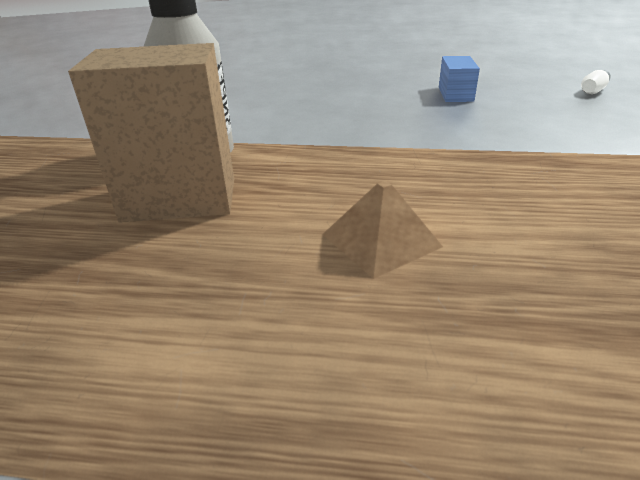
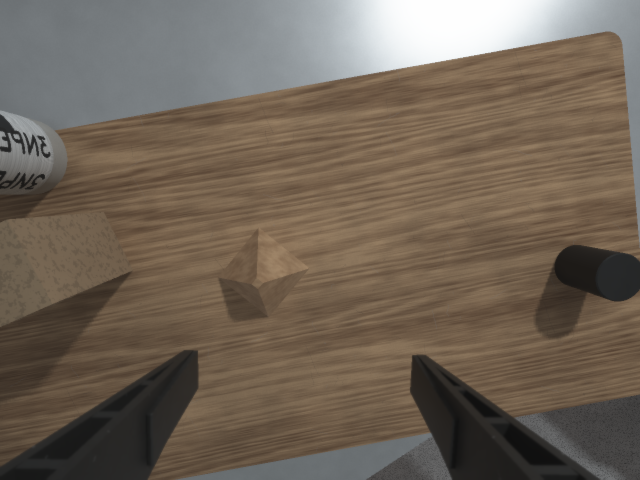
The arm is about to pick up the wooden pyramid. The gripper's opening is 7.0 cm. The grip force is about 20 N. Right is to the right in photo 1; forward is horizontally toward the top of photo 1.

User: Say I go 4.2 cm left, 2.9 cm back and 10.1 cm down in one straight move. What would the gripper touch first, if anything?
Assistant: Nothing
